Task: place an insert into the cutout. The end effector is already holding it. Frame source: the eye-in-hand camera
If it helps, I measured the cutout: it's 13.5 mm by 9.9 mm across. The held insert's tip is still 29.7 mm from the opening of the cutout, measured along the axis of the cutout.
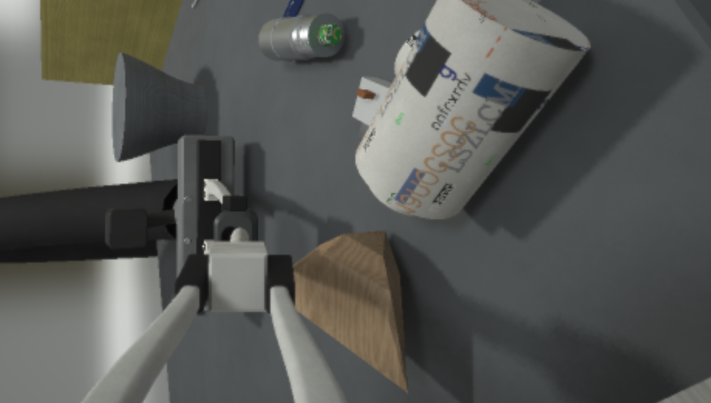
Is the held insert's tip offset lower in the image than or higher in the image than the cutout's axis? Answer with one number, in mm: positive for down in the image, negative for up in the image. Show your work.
Tip at (239, 240), cutout at (230, 238)
Gap along the axis ≈ 29.7 mm
Pushed straight in, it lands at (243, 233)
Its miss has a component of 5.1 px up in the image
Scale that way ≈ 1.77 px/mm
Offset = 5.1 / 1.77 = 2.9 mm
Answer: -2.9

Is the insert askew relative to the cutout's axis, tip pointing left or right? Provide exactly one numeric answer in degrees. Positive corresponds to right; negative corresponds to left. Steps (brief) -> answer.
Tip at (239, 240)
50 mm back along its center line: (239, 258)
If it were straight, that would be at (231, 256)
The difference has a component of 7.2 px right
At about 2.5 px/mm, that's 7.2 / 2.5 = 2.9 mm
Its rear end leans asin(2.9 / 50) = 3° that way, so its tip points left
Answer: -3
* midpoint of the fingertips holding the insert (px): (239, 268)
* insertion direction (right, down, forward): [0.02, 0.01, 1.00]
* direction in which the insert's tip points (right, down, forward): [-0.04, 0.00, 1.00]
